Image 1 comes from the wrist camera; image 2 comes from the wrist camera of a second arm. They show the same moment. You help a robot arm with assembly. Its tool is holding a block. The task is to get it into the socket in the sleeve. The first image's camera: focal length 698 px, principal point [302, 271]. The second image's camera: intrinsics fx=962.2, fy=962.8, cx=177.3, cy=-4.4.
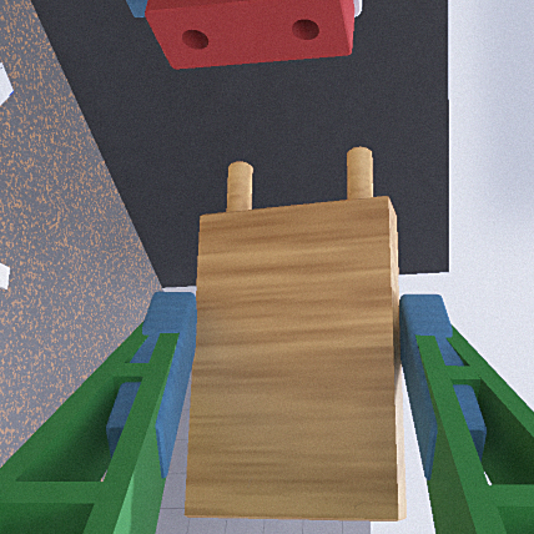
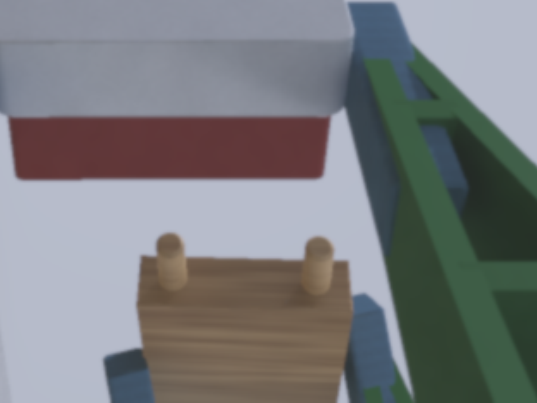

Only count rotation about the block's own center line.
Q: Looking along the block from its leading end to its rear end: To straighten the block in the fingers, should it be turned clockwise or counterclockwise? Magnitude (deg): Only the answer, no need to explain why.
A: 16.2 degrees counterclockwise
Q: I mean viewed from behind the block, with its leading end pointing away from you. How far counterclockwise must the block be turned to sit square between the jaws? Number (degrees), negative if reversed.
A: -16.2
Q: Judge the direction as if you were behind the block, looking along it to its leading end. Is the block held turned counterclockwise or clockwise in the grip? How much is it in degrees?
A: 16.2 degrees counterclockwise
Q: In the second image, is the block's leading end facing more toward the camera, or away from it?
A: toward
